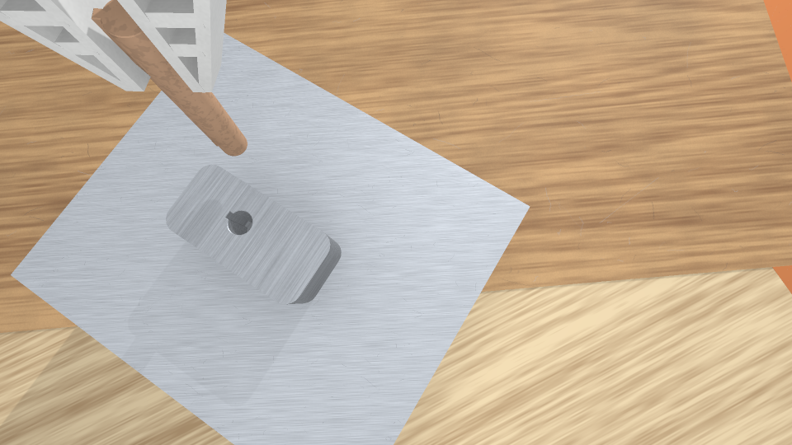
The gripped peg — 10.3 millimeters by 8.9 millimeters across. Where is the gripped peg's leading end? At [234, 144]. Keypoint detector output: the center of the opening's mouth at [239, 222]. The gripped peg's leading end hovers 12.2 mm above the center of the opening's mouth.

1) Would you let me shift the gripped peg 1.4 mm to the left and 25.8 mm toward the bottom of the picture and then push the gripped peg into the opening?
Not yet. Tilt the gripped peg's back end 8° to the left, pivoting on its tip. Turn it 31° clockwise, as seen from its back end. Then make that move, and push it straight in.

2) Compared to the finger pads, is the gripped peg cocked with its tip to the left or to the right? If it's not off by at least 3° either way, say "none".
Left

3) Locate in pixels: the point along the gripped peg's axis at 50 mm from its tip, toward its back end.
[160, 56]

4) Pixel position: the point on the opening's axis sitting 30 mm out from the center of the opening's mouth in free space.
[193, 201]

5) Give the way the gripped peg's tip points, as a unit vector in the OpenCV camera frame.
[-0.11, 0.17, 0.98]

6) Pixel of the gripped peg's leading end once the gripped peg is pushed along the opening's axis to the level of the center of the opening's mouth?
[249, 157]
